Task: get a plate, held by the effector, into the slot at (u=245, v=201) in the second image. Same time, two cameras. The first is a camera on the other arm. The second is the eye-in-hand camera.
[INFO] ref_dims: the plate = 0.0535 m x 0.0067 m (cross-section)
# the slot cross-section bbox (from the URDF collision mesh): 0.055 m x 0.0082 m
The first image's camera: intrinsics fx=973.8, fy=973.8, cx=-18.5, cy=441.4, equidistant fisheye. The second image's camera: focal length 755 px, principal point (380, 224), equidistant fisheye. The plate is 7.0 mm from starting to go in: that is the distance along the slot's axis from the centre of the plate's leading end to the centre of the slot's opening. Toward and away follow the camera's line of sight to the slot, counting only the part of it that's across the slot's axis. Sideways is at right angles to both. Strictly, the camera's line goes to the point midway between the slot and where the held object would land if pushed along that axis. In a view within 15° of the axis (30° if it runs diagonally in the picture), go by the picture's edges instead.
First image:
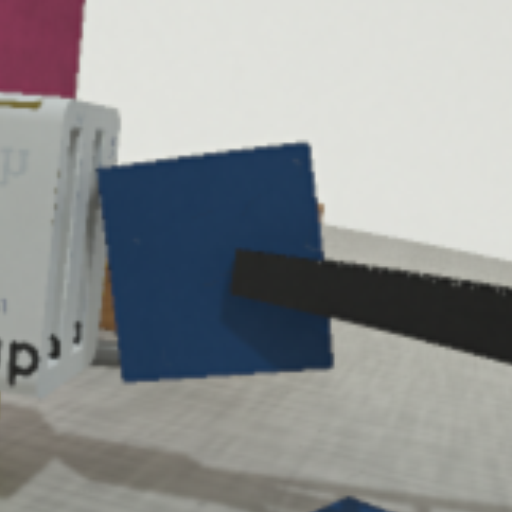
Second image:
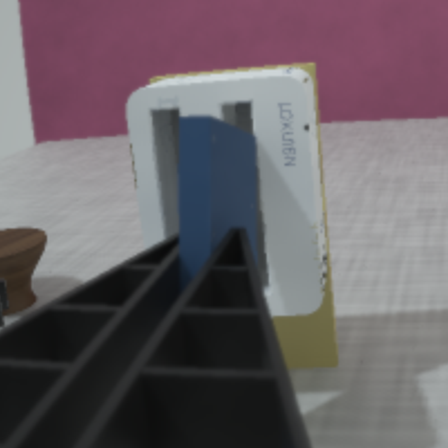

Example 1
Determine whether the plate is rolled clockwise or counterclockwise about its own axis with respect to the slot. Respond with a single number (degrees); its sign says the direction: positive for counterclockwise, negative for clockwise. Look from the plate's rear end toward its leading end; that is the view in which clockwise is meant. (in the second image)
-3
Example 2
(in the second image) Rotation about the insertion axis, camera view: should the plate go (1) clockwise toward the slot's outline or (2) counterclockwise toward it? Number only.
2
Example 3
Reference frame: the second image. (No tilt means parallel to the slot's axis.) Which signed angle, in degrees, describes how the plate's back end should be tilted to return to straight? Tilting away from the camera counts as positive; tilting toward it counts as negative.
+12°
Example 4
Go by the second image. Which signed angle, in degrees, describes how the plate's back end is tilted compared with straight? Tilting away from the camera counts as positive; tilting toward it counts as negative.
-12°
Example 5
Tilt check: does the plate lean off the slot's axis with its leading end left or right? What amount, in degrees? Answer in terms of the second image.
Right, 9°
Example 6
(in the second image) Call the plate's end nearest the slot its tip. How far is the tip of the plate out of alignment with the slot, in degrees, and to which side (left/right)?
9 degrees, right
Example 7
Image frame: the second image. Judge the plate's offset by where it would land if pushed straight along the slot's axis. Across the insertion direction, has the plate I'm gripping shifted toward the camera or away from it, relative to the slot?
It has shifted away from the camera.
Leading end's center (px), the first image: (113, 275)
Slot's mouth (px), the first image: (89, 241)
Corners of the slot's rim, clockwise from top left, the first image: (96, 131), (104, 132), (82, 345), (73, 350)
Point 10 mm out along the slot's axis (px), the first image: (128, 247)
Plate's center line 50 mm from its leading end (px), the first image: (313, 255)
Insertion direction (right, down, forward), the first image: [-0.92, -0.20, 0.33]
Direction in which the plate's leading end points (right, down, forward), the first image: [-0.90, 0.05, 0.42]
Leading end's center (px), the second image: (244, 235)
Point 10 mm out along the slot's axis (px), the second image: (239, 211)
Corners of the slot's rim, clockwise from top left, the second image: (221, 105), (250, 102), (270, 293), (242, 294)
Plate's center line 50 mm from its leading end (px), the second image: (197, 245)
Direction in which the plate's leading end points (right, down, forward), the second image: [0.02, -0.03, 1.00]
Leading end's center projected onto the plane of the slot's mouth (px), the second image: (248, 228)
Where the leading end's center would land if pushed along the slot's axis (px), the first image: (86, 271)
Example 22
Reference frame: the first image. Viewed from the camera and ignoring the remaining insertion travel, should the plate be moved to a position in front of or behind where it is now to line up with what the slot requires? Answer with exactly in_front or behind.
in_front
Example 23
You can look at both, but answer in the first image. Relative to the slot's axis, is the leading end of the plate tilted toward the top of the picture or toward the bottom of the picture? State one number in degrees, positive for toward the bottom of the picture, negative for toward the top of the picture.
15
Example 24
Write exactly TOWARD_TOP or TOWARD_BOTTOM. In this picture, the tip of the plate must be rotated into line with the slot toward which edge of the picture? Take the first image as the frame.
TOWARD_TOP
